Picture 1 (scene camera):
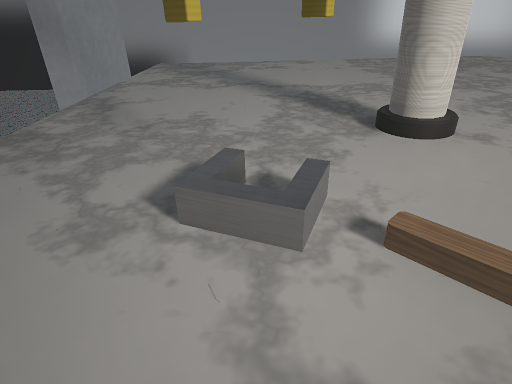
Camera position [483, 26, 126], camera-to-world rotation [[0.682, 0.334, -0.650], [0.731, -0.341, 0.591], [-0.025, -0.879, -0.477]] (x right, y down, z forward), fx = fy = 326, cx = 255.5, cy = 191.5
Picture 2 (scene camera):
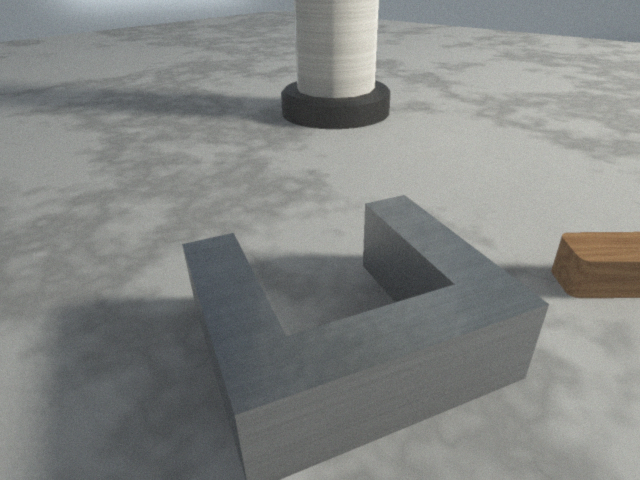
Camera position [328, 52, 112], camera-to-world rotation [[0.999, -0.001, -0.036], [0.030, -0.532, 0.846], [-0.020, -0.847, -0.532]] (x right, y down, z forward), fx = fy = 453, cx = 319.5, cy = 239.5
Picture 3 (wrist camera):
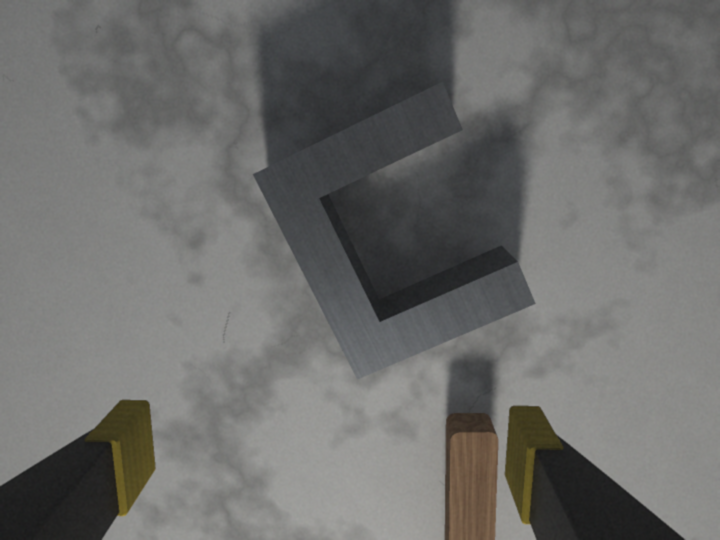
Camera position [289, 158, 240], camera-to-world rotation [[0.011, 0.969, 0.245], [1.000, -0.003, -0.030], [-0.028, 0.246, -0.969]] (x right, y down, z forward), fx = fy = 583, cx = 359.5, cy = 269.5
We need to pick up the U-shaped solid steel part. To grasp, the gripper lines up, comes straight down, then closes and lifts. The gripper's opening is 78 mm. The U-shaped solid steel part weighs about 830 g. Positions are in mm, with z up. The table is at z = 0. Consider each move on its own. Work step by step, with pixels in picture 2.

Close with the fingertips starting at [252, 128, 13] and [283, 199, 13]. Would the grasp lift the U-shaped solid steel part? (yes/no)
Open fingertips: [46, 407] and [222, 255]
Their height above the table: 13 mm
Way in: clear.
The fingers overlap it by 17 mm from their tips.
They meet a corner or a slope.
That's too steep for friction to hold.
Answer: no

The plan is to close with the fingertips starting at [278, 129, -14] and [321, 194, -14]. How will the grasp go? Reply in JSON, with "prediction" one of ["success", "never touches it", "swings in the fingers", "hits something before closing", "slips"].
Open fingertips: [168, 464] and [318, 315]
Their height above the table: -14 mm
Way in: a finger hits the table at [139, 423].
Answer: {"prediction": "hits something before closing"}
